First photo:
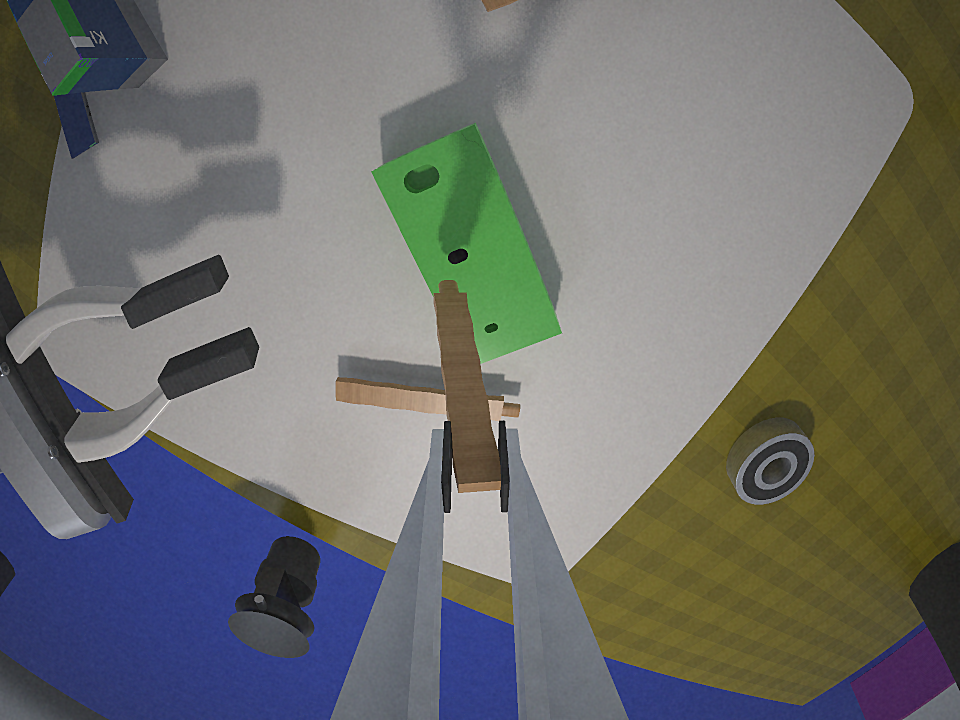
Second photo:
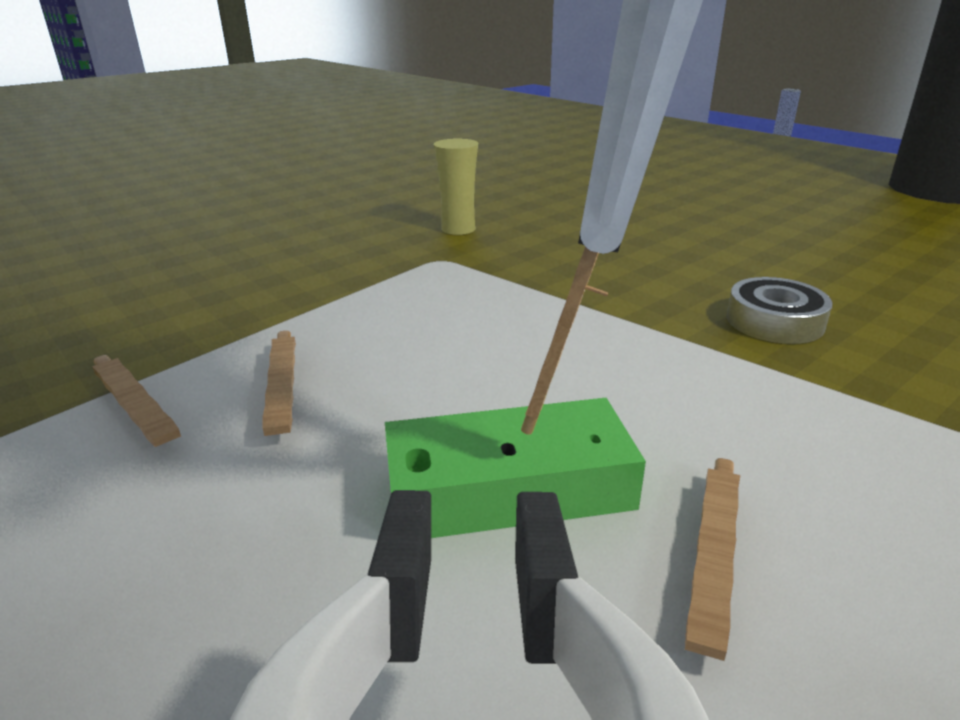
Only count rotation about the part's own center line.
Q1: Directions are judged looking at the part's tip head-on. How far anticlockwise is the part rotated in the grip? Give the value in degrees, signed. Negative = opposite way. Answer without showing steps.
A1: 4
